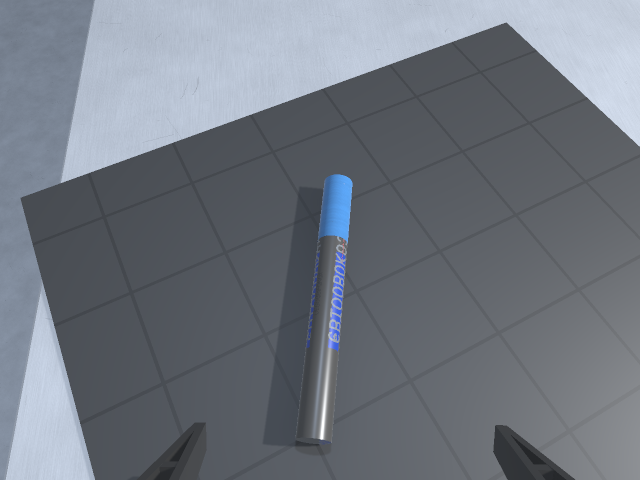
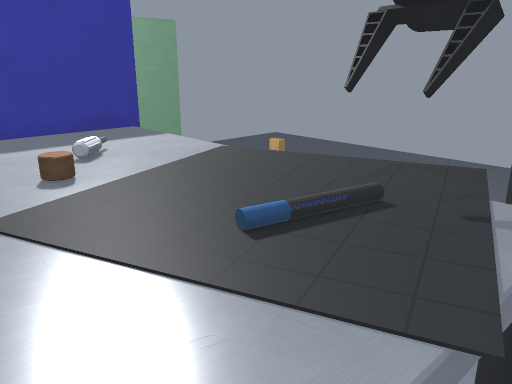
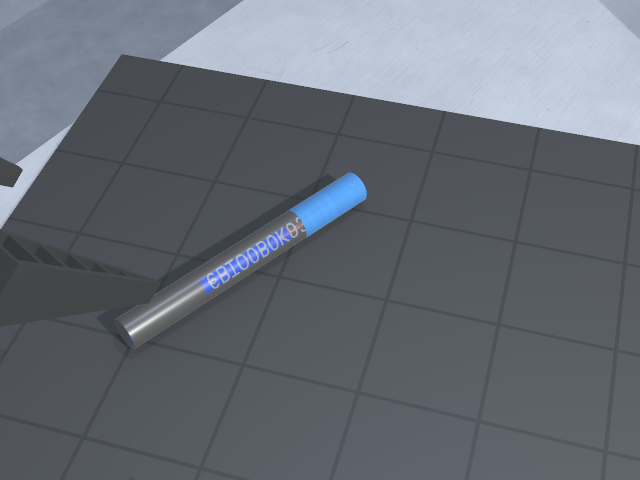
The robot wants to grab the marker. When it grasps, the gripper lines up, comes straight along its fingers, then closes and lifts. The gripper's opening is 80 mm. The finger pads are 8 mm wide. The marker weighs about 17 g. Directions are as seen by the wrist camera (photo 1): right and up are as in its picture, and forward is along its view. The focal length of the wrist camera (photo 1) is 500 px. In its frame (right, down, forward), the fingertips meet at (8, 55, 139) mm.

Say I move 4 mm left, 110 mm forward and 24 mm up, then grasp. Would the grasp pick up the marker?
Yes.

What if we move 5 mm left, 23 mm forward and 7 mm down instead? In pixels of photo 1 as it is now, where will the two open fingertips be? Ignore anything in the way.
(208, 430) and (454, 433)

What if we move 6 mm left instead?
(182, 436) and (470, 438)

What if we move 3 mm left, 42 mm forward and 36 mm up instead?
(223, 289) and (444, 292)

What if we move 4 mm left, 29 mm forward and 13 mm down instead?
(213, 440) and (450, 442)
